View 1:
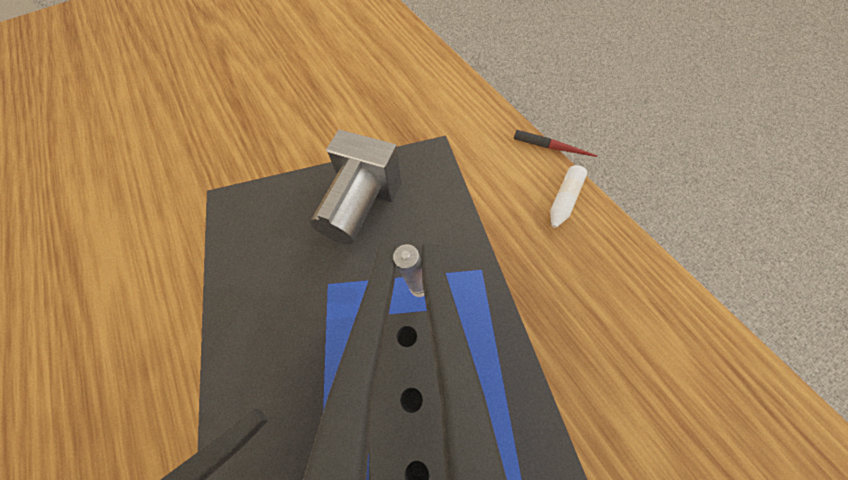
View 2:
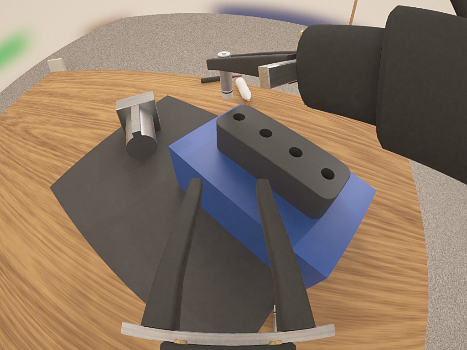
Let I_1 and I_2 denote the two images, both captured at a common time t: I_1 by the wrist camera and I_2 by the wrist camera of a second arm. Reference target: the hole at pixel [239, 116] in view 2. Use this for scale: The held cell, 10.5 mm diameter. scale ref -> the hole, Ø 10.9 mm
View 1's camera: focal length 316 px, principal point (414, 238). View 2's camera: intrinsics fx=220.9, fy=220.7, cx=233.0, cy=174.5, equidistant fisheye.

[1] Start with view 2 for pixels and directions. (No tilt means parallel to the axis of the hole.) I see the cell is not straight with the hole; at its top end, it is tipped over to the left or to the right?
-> It is tipped to the left.
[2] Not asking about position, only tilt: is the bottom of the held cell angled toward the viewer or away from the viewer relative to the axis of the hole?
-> Away
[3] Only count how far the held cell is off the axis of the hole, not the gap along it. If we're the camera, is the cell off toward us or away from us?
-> away from us
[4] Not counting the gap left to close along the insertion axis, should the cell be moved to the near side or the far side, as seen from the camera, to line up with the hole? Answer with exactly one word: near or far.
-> near
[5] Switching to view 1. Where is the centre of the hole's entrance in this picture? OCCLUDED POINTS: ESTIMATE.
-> (406, 336)
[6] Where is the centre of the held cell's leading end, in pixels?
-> (419, 287)
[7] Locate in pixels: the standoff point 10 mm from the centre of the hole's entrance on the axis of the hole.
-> (405, 333)
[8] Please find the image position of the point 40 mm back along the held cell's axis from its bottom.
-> (407, 259)
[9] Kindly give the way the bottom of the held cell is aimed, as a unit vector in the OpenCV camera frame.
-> [0.15, 0.43, 0.89]
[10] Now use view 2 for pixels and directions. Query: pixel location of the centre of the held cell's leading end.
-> (227, 96)
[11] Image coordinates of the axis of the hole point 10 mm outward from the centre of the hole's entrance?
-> (239, 107)
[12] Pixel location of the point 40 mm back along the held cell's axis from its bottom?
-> (224, 57)
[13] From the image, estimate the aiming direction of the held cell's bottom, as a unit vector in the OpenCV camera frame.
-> [0.05, 0.56, 0.83]
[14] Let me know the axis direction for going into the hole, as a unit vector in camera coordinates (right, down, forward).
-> [-0.03, 0.62, 0.79]
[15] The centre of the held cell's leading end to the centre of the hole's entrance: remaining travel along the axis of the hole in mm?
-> 7 mm
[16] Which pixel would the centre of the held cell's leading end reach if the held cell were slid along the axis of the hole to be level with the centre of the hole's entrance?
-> (227, 102)
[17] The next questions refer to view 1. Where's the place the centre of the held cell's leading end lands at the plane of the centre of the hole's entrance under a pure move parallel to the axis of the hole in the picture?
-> (420, 291)
